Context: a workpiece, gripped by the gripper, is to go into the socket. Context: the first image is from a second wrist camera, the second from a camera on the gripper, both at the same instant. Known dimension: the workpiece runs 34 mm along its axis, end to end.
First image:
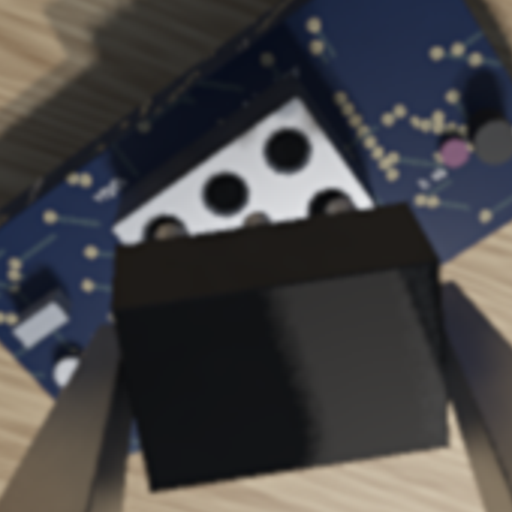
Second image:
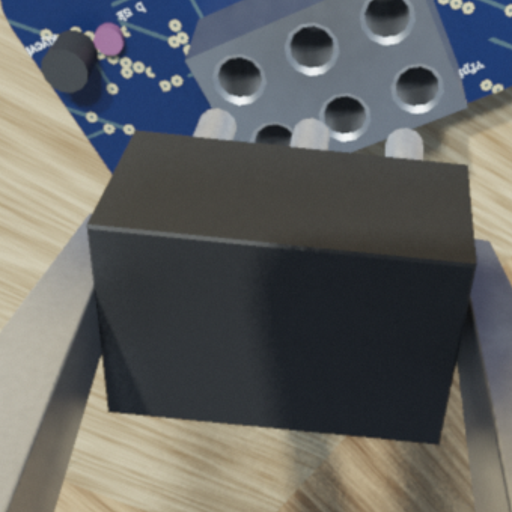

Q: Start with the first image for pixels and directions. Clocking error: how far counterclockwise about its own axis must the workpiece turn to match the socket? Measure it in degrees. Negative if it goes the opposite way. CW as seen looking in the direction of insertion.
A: 28
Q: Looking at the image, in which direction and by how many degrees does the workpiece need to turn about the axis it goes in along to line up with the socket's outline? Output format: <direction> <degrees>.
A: counterclockwise 28
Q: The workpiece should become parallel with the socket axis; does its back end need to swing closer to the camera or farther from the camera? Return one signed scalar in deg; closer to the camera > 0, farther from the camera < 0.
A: 0
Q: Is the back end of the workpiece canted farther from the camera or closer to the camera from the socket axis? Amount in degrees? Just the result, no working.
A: 0 degrees
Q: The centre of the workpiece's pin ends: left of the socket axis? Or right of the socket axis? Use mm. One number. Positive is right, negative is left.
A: 2
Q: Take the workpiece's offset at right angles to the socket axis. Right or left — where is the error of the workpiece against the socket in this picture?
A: Right
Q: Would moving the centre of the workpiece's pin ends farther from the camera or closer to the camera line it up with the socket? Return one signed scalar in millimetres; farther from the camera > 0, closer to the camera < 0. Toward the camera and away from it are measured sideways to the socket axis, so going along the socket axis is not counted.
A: 2
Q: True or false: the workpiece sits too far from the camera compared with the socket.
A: False
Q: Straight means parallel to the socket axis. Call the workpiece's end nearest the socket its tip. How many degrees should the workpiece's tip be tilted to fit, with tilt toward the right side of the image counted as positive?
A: 3°
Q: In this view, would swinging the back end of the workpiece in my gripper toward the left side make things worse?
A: No
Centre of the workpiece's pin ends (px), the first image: (262, 266)
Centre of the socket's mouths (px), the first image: (247, 223)
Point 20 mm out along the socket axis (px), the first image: (250, 273)
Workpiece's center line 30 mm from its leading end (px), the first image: (285, 365)
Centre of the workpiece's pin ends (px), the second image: (308, 175)
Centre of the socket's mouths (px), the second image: (328, 84)
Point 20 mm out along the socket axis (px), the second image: (326, 149)
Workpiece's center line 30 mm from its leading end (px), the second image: (282, 318)
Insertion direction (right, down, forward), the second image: [-0.01, -0.62, 0.78]
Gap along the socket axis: 23 mm
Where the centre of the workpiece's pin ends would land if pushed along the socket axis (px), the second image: (314, 97)
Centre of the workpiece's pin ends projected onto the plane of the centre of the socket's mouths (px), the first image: (258, 208)
